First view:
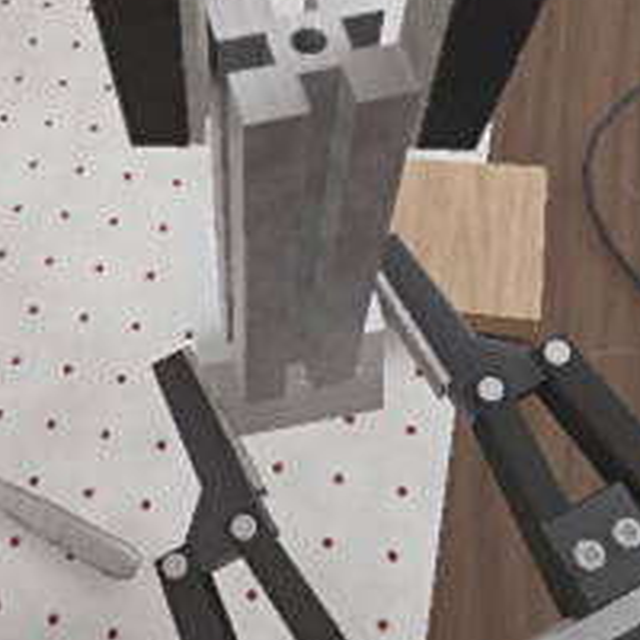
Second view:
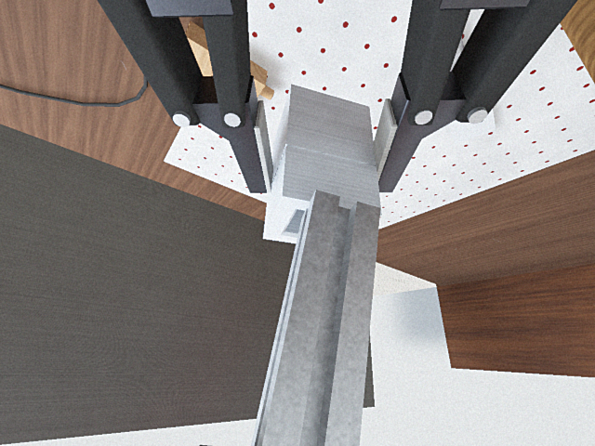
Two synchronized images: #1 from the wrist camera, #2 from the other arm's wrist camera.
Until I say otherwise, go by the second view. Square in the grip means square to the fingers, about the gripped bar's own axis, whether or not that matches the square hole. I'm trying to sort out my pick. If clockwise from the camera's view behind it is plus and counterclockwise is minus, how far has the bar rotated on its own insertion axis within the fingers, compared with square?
-15°

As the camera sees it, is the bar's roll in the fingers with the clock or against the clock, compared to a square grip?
against the clock

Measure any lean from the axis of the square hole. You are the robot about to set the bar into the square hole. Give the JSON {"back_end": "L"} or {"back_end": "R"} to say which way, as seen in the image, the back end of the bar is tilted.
{"back_end": "L"}

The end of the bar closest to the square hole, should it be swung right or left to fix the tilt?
It should be swung left.

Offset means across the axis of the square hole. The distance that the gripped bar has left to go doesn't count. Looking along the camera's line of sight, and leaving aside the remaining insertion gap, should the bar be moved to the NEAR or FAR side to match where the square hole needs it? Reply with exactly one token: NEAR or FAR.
FAR

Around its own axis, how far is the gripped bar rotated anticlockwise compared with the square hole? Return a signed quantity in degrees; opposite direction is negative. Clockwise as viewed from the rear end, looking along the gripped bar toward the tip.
5
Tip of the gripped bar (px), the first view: (283, 344)
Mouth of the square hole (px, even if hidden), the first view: (274, 263)
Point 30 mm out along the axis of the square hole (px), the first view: (255, 188)
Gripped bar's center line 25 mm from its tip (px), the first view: (289, 276)
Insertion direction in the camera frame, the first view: [0.15, 0.42, 0.89]
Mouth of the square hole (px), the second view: (316, 228)
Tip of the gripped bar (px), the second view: (337, 212)
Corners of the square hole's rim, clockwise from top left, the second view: (298, 211), (352, 220), (330, 241), (283, 234)
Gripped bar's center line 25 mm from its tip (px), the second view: (325, 288)
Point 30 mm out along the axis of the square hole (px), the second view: (315, 308)
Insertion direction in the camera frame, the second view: [0.04, -0.89, 0.45]
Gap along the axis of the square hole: 2.3 mm
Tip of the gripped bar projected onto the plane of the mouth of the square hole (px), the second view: (337, 206)
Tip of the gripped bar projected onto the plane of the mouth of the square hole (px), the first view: (285, 348)
